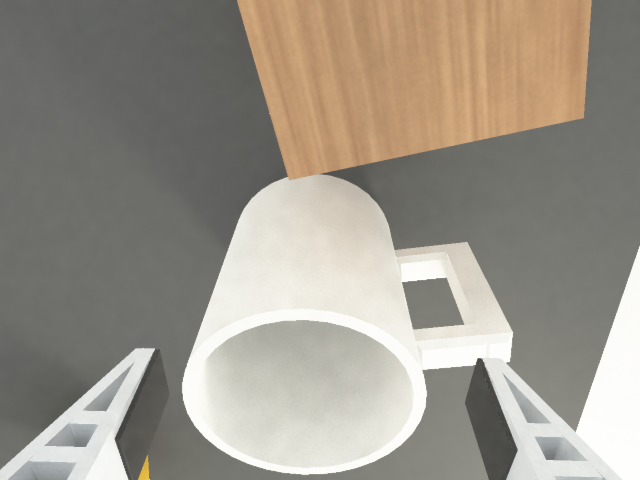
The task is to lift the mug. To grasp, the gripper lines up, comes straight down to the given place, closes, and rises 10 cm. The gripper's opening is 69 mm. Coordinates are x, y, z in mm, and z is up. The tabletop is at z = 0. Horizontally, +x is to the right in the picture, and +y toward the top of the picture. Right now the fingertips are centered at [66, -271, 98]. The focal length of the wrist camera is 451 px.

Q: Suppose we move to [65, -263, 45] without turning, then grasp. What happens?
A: It slips out as the fingers close.
